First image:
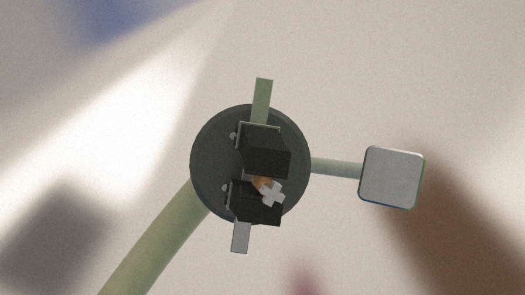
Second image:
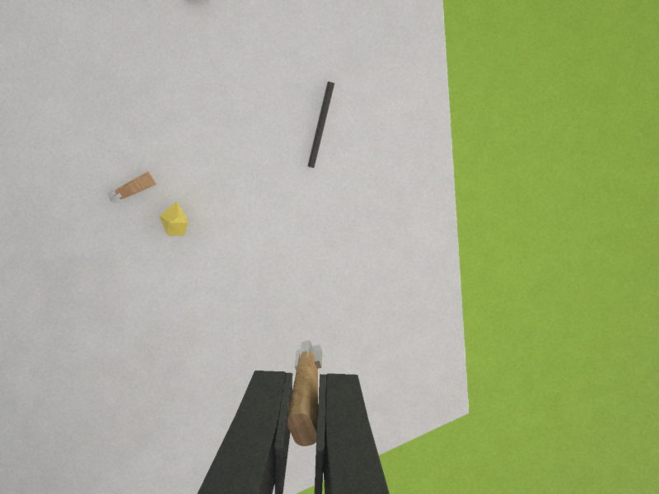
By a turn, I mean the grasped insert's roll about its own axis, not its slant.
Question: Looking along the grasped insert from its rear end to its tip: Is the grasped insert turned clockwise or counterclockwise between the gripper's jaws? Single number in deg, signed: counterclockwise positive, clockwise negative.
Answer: 19
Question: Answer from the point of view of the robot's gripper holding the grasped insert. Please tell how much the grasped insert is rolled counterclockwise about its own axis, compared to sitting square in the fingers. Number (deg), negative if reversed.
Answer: 19
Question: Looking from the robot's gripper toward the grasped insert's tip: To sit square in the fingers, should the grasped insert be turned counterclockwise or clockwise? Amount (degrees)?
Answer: 19 degrees clockwise
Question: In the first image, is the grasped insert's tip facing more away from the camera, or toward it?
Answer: Toward
